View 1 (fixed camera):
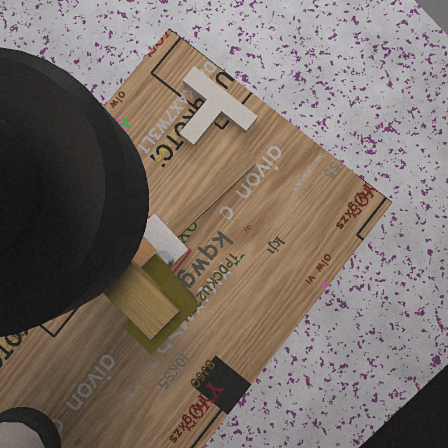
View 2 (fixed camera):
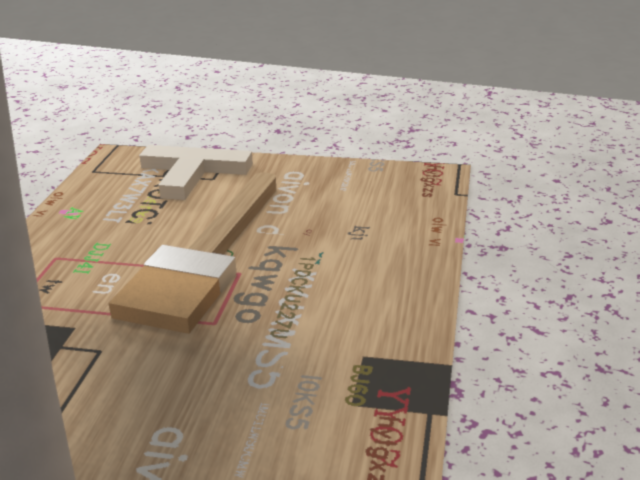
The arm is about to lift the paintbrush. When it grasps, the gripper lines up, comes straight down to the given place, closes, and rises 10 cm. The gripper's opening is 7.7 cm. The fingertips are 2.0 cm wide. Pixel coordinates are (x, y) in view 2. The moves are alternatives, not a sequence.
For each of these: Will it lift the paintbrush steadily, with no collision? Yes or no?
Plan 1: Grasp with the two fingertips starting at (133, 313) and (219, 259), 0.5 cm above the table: No
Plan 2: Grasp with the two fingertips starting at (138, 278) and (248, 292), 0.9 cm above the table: No
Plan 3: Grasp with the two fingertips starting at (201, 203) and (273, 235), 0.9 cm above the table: Yes
